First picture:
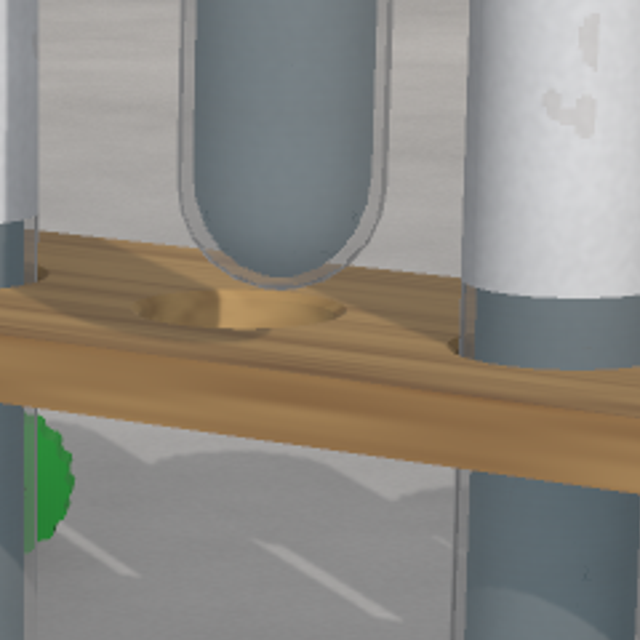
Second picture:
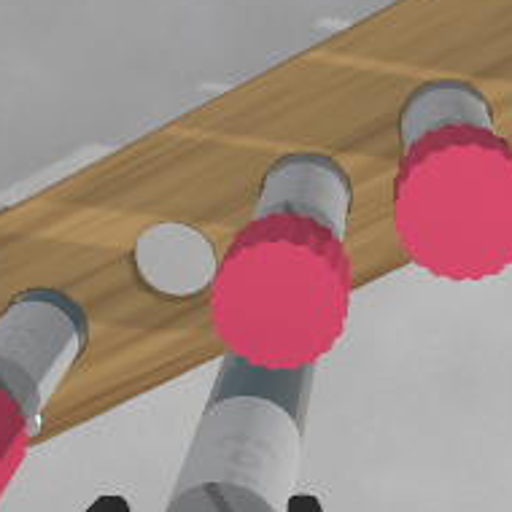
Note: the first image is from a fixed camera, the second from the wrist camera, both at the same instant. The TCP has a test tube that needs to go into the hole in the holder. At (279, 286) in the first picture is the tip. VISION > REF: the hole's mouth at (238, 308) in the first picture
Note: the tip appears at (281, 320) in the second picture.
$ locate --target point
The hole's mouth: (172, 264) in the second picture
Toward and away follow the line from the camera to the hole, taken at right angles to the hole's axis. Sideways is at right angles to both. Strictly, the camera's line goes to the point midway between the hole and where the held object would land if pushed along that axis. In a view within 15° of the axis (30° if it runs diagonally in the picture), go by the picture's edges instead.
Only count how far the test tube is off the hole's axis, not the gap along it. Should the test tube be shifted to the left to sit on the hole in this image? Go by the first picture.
Yes

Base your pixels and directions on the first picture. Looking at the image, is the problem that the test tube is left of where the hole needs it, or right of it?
It's right of it.
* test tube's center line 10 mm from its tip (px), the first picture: (283, 134)
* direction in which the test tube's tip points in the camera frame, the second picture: [0.04, -0.30, 0.95]
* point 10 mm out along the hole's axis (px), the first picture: (240, 168)
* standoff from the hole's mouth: 5.2 mm
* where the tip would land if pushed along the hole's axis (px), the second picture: (284, 309)
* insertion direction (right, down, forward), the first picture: [0.00, 0.96, 0.28]

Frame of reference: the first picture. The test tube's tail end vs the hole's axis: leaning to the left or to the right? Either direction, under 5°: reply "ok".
ok
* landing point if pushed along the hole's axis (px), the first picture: (277, 363)

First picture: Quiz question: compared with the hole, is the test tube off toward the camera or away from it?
Toward it

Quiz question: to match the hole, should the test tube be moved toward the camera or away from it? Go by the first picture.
Away from it
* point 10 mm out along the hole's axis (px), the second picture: (161, 284)
